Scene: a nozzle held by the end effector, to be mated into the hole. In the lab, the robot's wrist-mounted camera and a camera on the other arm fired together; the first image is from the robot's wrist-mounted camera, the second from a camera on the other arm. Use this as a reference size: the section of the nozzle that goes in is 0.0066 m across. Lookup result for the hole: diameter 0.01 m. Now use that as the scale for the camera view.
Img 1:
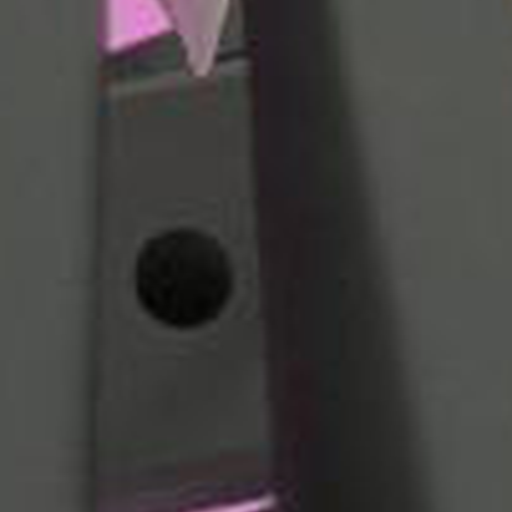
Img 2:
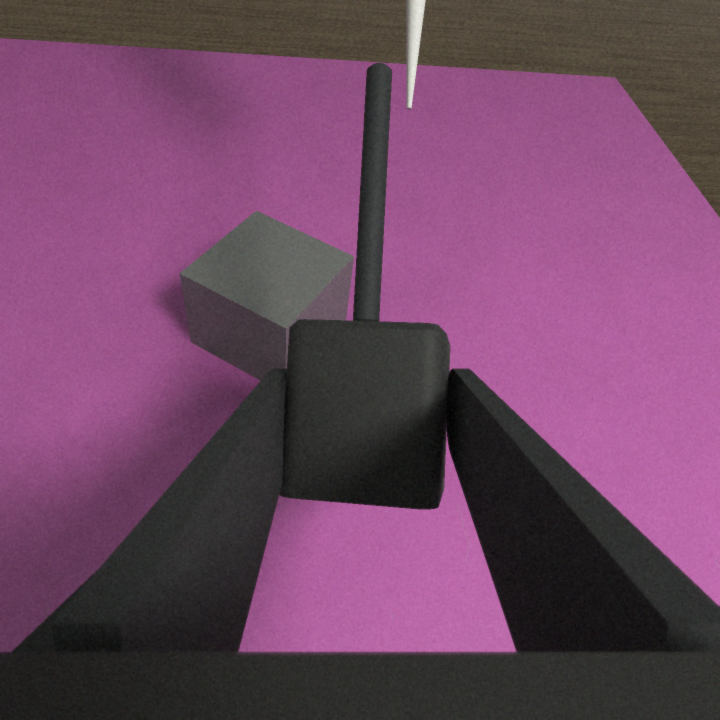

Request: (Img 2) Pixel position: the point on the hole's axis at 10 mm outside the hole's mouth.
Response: [375, 295]
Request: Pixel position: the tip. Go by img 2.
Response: [409, 108]
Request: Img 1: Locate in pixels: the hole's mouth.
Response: [182, 278]
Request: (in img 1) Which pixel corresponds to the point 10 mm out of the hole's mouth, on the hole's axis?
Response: [185, 262]
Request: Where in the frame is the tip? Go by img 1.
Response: [202, 67]
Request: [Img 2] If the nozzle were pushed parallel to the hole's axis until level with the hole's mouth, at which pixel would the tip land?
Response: [397, 330]
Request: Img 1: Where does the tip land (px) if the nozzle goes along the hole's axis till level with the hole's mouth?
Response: [184, 205]
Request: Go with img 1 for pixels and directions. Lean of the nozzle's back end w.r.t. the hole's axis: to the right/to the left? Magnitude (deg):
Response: 2° left
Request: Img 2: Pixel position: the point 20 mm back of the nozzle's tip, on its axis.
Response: [413, 41]
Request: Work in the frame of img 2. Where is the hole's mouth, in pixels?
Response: [373, 330]
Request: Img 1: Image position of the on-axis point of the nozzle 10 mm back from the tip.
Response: [200, 39]
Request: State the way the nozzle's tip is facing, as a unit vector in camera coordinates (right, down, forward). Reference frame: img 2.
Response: [-0.07, 0.99, -0.10]
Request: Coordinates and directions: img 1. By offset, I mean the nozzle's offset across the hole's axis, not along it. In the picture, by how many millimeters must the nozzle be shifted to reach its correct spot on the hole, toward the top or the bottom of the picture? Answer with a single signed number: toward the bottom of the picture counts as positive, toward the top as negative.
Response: +7.2 mm
